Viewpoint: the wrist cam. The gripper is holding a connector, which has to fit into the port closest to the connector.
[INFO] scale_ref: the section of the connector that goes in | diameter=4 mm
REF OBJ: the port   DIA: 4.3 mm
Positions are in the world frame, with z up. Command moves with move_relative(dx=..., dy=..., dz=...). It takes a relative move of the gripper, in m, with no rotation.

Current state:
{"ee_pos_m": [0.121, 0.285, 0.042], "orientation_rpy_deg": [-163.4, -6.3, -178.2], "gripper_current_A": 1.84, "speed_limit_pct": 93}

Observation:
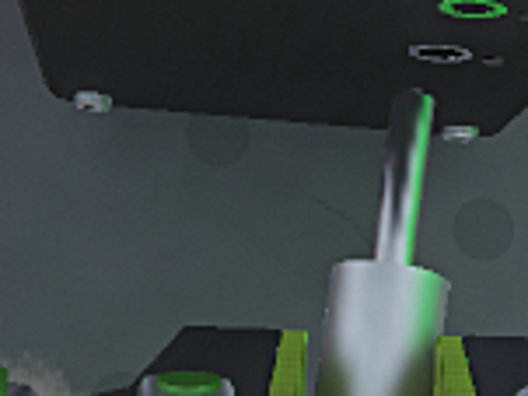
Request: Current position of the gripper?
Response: [0.121, 0.285, 0.042]
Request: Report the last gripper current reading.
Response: 1.84 A
